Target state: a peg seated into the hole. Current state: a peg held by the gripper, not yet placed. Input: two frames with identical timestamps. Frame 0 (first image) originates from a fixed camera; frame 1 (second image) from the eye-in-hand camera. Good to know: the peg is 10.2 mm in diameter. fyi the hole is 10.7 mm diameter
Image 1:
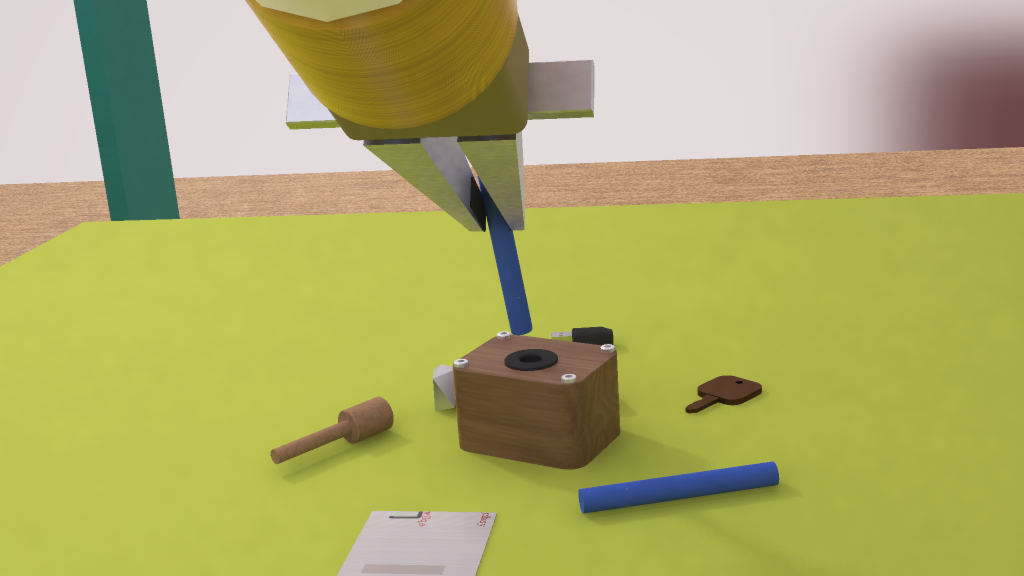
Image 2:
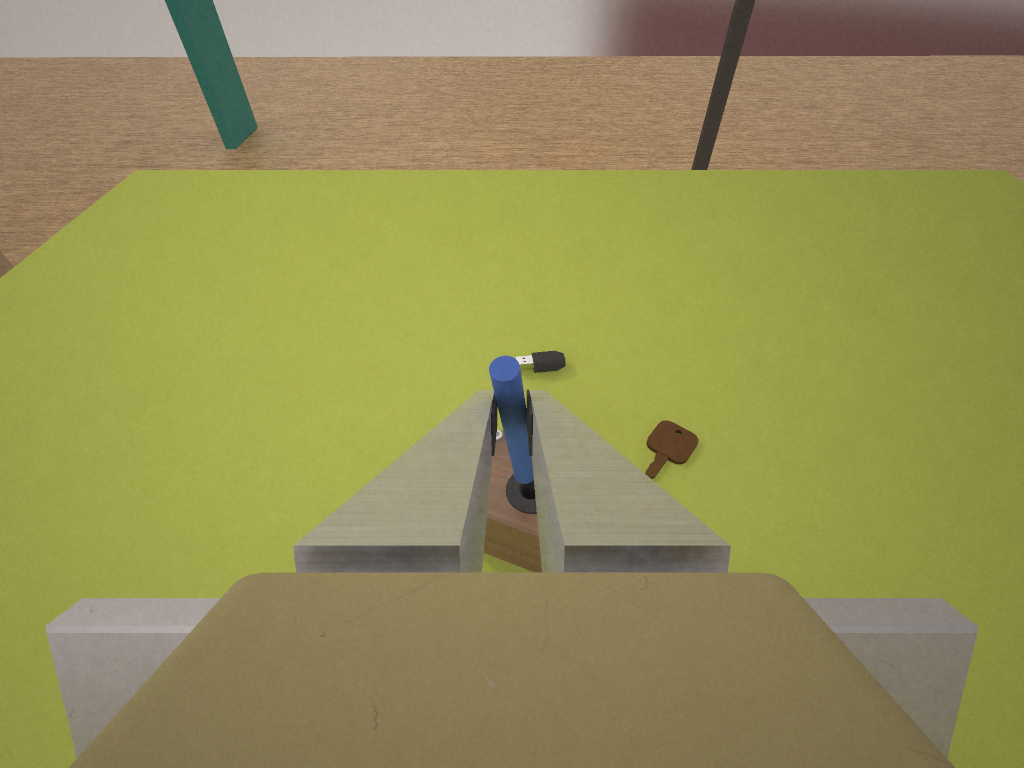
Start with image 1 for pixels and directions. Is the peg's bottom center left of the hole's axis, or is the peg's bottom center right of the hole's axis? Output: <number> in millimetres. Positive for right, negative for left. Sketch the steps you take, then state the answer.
Bottom at (521, 329), hole at (531, 357)
Gap along the axis ≈ 14.0 mm
Pushed straight in, it lands at (523, 358)
Its miss has a component of 7.2 px left
Scale that way ≈ 2.16 px/mm
Offset = 7.2 / 2.16 = 3.3 mm
So: -3.3
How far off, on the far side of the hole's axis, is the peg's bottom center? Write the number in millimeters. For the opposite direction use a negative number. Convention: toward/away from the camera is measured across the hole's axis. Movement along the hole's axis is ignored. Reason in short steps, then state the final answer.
Image 1: bottom at (521, 329), hole at (531, 357)
Image 2: bottom at (524, 473), hole at (531, 489)
Let g be the gap along the axis, d the offset away from image 1's camera, and s the offset to the right in image 1
s ≈ -3.3 mm
In image 1 it looks 13.2 mm out along the axis: 0.94 g + 0.35 d = 13.2
In image 2 it looks 6.9 mm out along the axis: 0.52 g + 0.83 d + 0.19 s = 6.9
Solving: g = 13.9 mm, d = 0.4 mm
So: 0.4
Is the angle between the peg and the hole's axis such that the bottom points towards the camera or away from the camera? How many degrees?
away, 9°
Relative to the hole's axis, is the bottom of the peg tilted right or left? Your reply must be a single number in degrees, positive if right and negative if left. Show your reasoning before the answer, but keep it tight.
Bottom at (521, 329)
50 mm back along its center line: (501, 231)
If it were straight, that would be at (514, 224)
The difference has a component of 13.7 px left
At about 2.25 px/mm, that's 13.7 / 2.25 = 6.1 mm
Its top leans asin(6.1 / 50) = 7° that way, so its bottom points right
So: 7
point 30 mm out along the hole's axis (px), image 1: (526, 296)
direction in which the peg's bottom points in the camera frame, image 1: [0.19, 0.88, 0.43]
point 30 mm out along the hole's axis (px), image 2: (533, 452)
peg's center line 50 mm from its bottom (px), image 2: (514, 420)
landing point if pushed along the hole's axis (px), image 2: (524, 489)
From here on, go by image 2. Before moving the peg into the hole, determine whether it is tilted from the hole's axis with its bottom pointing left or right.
right
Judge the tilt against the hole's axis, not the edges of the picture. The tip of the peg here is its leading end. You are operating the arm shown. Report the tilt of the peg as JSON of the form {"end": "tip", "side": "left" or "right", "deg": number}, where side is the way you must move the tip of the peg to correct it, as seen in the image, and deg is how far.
{"end": "tip", "side": "left", "deg": 5}
